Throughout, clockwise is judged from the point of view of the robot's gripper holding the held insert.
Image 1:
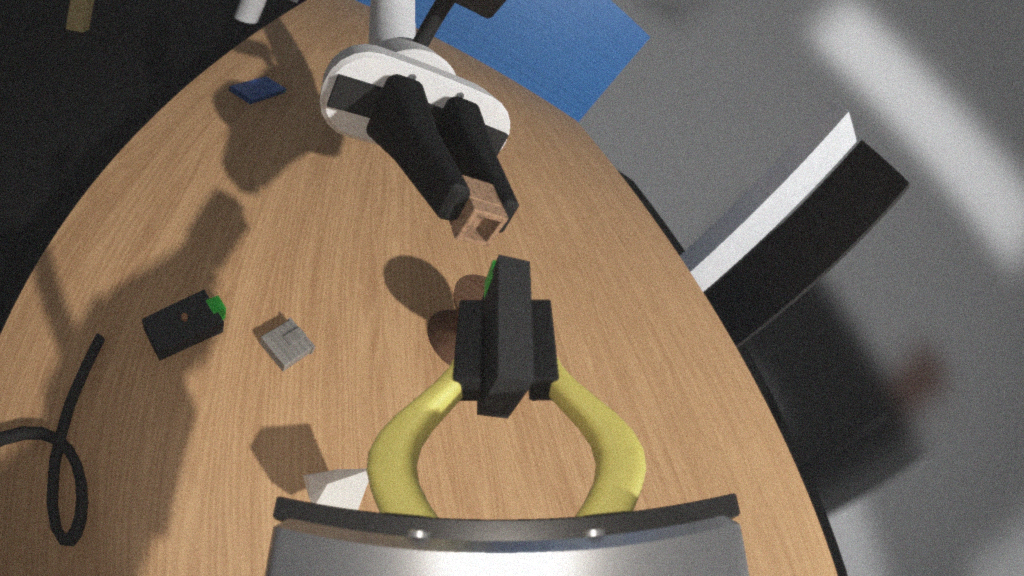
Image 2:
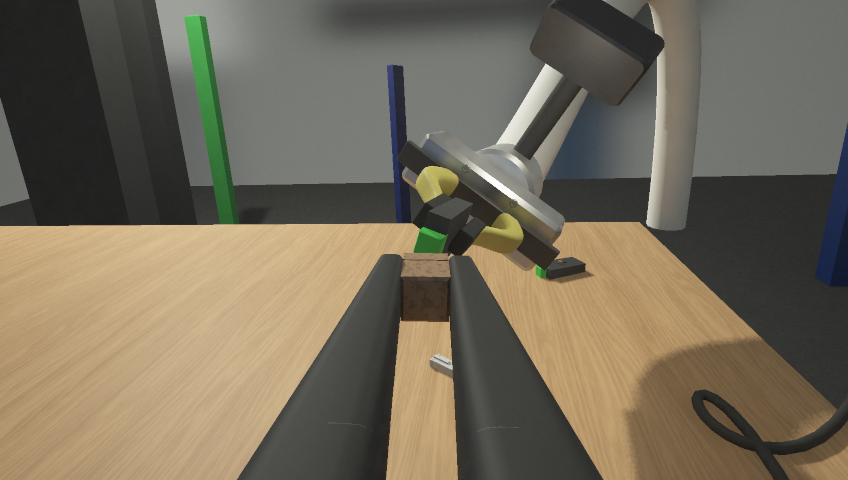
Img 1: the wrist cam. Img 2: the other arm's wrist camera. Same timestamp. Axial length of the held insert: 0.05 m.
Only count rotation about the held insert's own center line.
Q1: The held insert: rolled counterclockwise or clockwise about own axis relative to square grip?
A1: Clockwise
